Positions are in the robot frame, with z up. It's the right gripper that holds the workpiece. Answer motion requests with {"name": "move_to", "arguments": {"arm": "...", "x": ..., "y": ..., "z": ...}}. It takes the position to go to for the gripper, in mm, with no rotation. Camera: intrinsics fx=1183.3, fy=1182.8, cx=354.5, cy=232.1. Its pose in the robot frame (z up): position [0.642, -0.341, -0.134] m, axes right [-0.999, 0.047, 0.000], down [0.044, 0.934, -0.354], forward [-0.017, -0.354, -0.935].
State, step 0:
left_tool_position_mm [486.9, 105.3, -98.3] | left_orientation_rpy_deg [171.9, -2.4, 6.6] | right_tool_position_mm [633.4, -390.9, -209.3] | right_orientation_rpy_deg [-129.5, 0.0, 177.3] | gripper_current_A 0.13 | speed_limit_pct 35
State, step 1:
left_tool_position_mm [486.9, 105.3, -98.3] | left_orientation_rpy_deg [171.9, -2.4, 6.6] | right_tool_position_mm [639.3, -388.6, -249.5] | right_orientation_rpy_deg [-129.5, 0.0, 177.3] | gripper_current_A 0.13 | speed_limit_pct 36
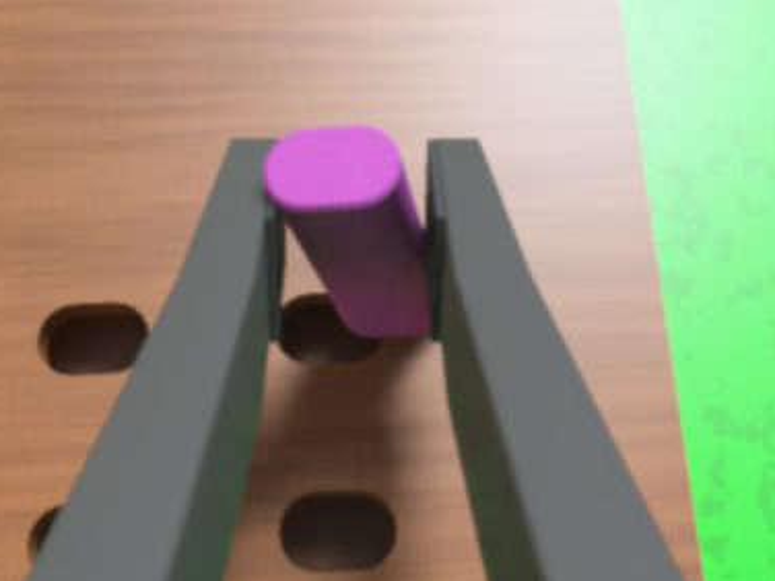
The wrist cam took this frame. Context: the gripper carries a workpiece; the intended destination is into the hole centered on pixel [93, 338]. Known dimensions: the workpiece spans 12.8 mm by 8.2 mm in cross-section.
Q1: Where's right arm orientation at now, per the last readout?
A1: [-129.5, 0.0, 177.3]
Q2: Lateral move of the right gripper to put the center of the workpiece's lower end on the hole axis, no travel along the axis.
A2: {"name": "move_to", "arguments": {"arm": "right", "x": 676.0, "y": -386.6, "z": -249.5}}
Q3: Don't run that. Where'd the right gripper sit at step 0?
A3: [633.4, -390.9, -209.3]
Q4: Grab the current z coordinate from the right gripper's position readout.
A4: -249.5 mm
